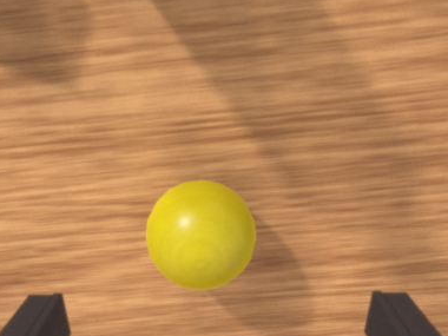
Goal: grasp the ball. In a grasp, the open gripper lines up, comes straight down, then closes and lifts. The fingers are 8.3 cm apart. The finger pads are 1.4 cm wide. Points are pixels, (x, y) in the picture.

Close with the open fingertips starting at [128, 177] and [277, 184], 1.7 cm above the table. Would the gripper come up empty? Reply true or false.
true
